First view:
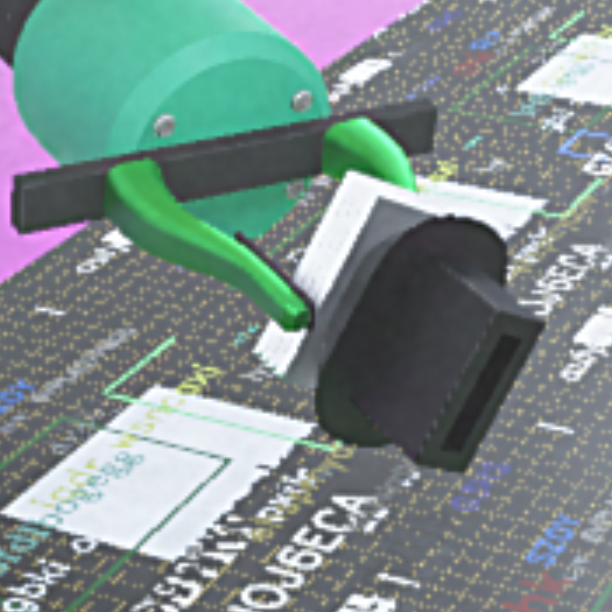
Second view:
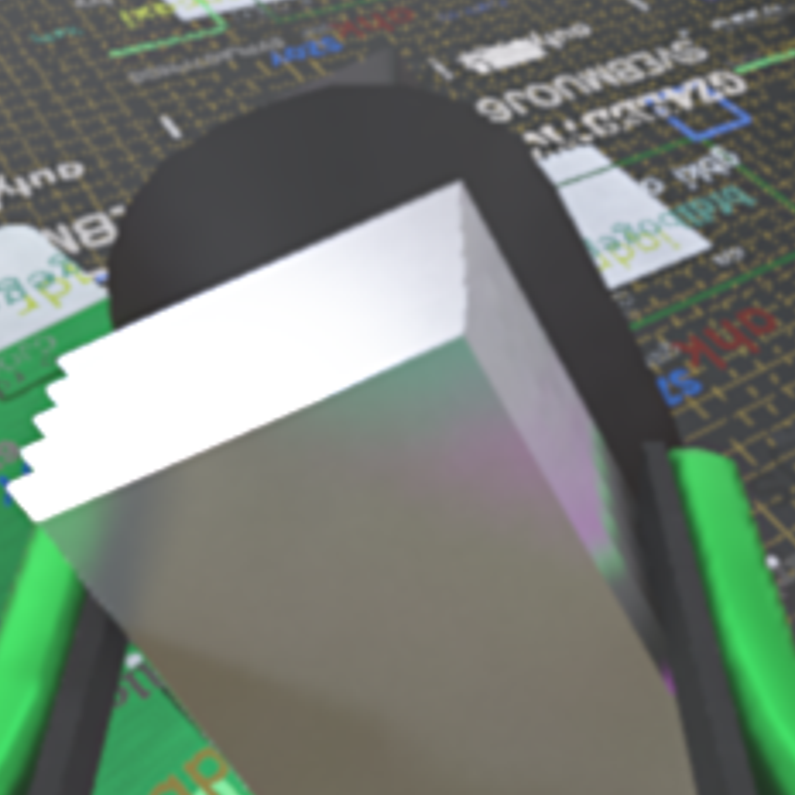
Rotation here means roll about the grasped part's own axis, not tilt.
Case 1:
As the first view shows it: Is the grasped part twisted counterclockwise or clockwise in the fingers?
Clockwise
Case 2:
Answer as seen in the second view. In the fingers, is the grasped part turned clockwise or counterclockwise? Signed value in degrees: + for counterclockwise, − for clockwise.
26.6
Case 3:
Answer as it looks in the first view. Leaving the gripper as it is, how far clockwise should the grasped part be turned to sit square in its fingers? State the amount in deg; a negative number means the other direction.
-26.6
